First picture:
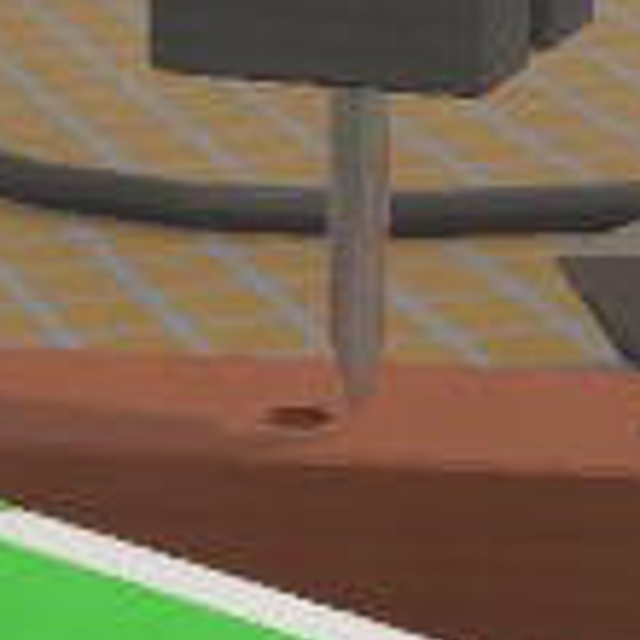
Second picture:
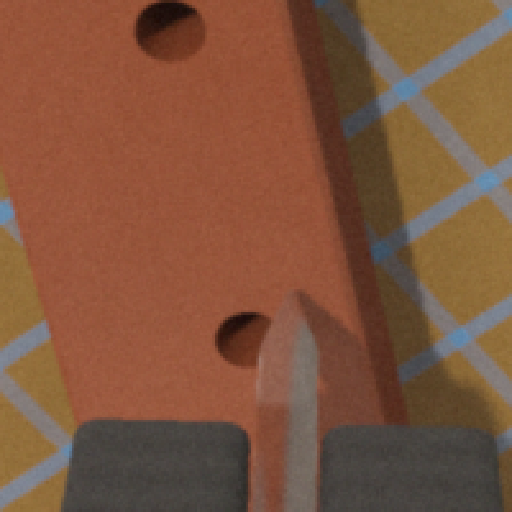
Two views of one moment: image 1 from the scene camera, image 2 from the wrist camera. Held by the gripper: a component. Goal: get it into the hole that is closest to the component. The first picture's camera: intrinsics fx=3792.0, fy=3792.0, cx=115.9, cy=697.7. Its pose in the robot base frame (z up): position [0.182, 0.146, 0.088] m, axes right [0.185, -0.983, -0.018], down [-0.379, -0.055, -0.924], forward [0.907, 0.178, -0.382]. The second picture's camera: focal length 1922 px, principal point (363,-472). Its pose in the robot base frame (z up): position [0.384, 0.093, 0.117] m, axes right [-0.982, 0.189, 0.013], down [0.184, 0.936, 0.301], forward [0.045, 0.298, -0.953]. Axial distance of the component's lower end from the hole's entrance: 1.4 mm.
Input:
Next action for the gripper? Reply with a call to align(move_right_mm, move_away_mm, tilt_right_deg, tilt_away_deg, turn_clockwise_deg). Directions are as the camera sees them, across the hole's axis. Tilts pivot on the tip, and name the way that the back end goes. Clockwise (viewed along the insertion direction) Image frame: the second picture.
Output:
align(-2.6, 5.0, 0, 0, 0)
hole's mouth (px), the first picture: (298,417)
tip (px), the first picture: (357,416)
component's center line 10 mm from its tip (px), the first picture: (358,259)
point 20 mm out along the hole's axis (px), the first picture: (298,104)
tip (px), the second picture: (290,293)
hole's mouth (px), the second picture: (248,340)
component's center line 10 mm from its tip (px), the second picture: (286,408)
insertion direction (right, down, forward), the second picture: [-0.01, -0.30, 0.95]
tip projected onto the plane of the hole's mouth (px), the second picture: (291,278)
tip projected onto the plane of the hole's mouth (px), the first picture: (357,438)
